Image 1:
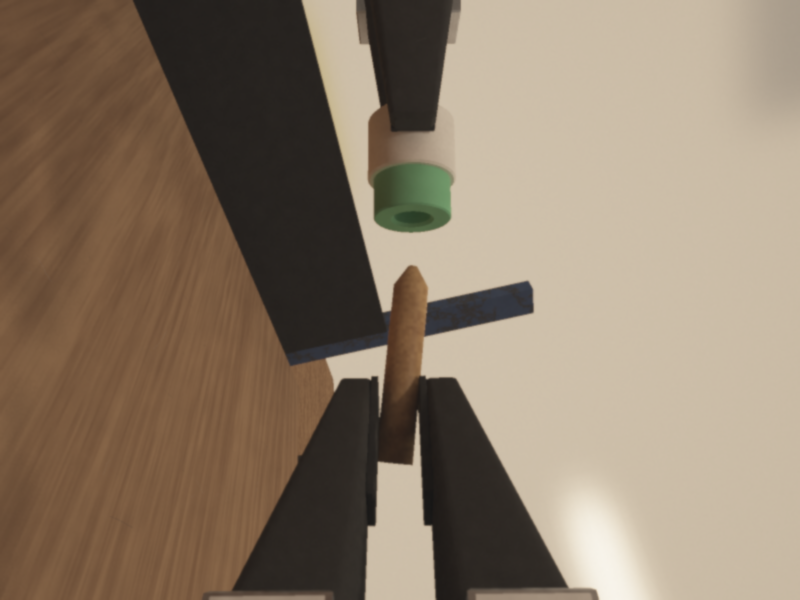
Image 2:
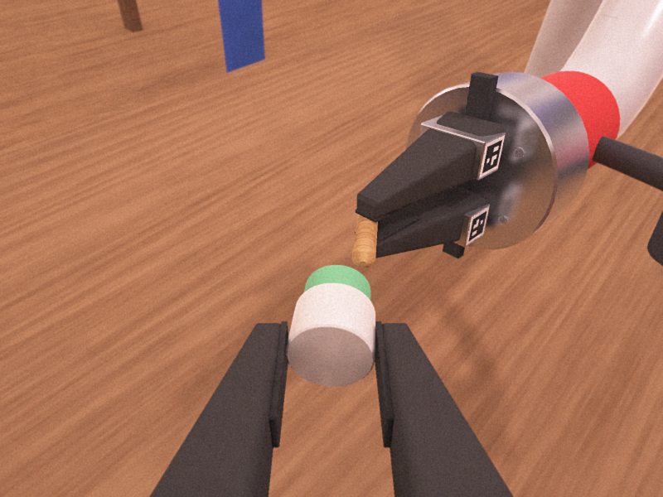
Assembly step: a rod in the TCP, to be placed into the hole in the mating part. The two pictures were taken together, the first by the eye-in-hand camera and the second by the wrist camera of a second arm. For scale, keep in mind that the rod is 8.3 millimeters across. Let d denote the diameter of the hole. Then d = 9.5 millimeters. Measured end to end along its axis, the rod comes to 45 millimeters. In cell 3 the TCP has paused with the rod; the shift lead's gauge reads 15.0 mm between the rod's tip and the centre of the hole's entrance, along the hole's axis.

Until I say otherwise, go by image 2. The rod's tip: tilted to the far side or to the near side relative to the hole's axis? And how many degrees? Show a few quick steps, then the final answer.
Tip at [362, 264]
30 mm back along its center line: [366, 226]
If it were straight, that would be at [365, 219]
The difference has a component of 6.8 px to the far side
At about 2.2 px/mm, that's 6.8 / 2.2 = 3.1 mm
Its back end leans asin(3.1 / 30) = 6° that way, so its tip points to the near side
Answer: 6° to the near side
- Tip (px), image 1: [412, 266]
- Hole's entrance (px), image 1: [412, 219]
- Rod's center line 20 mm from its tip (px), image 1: [405, 348]
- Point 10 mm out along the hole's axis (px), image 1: [412, 256]
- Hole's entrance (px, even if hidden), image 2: [337, 290]
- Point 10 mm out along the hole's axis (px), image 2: [340, 271]
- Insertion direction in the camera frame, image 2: [-0.09, 0.55, -0.83]
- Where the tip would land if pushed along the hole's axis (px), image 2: [361, 292]
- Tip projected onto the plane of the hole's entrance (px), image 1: [412, 208]
